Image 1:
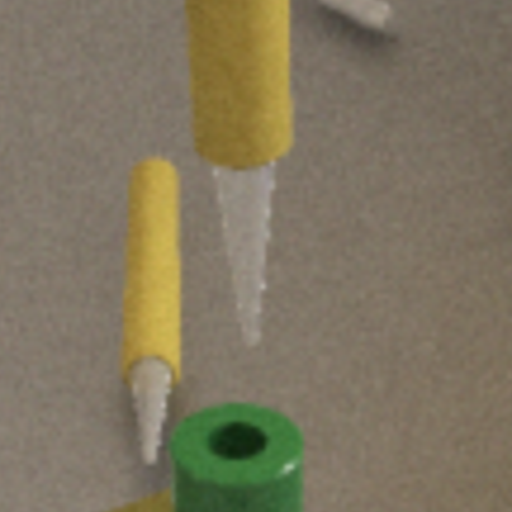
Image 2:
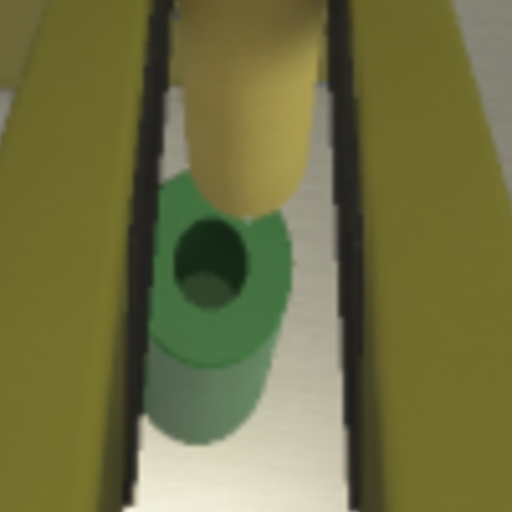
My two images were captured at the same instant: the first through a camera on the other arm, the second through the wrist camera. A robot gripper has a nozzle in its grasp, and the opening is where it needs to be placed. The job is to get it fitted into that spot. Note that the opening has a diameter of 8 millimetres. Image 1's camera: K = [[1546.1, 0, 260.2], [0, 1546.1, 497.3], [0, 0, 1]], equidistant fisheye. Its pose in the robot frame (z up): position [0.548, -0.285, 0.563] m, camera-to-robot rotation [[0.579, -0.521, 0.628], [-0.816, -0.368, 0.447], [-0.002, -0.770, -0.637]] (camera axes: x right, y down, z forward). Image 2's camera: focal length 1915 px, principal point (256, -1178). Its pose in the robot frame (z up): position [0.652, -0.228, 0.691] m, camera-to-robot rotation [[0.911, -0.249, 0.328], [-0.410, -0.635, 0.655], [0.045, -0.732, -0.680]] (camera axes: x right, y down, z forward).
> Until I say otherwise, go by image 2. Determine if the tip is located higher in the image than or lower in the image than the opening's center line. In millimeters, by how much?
1.7 mm higher

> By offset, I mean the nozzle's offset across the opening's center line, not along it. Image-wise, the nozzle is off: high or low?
High

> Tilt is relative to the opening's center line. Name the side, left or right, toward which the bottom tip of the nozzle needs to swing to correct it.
left
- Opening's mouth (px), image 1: (236, 441)
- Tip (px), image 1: (250, 342)
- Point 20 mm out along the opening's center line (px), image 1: (234, 310)
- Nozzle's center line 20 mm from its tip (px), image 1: (245, 205)
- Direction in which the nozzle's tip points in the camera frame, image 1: [0.03, 0.75, 0.66]
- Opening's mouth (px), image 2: (210, 263)
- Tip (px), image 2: (246, 214)
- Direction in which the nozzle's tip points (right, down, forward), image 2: [-0.01, 0.73, 0.69]
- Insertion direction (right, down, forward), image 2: [-0.04, 0.73, 0.68]
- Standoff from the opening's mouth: 13.3 mm
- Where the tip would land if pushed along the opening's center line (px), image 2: (241, 243)
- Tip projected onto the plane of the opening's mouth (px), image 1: (251, 426)

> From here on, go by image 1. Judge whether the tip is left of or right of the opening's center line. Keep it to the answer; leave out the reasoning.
Right

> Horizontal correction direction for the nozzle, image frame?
left
